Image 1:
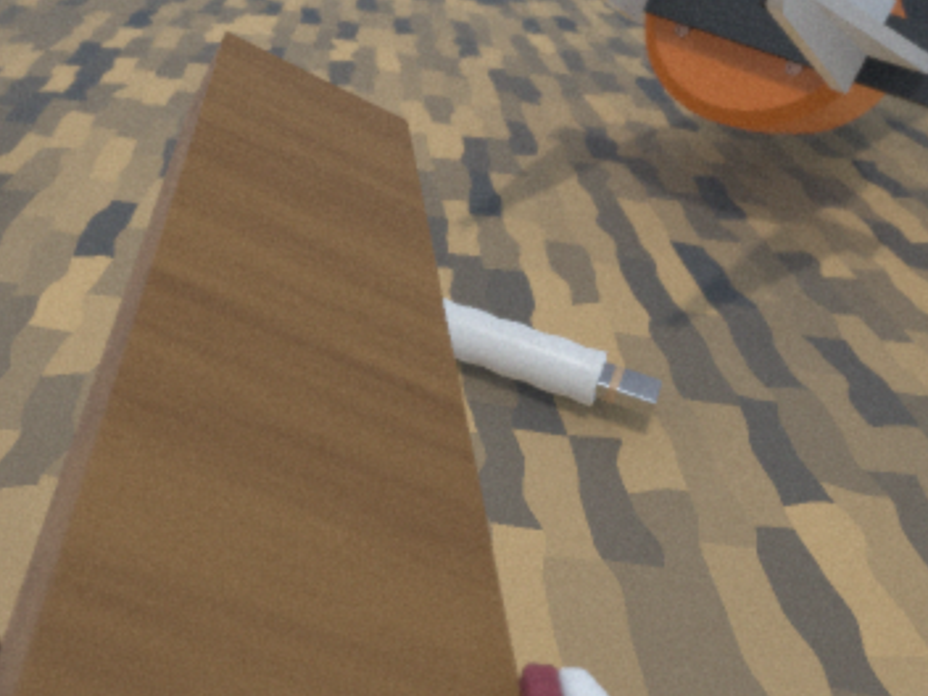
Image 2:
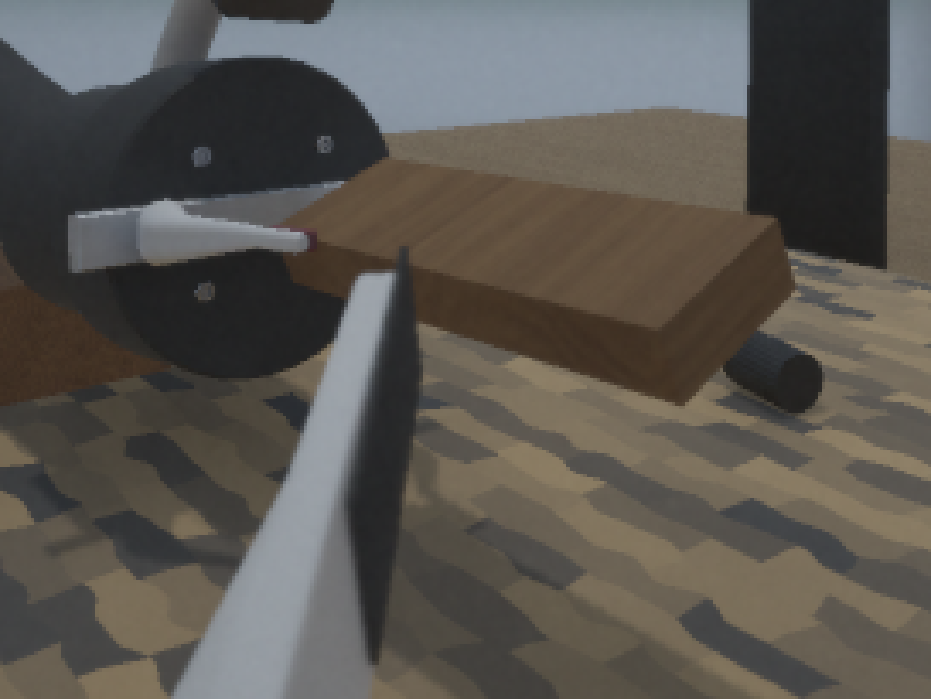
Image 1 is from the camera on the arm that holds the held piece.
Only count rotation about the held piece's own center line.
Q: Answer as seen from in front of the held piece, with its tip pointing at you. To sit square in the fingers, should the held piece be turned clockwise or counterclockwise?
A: Clockwise

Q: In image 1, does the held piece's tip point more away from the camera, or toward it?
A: Away

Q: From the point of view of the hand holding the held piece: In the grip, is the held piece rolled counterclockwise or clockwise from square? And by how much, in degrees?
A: Clockwise, 23 deg
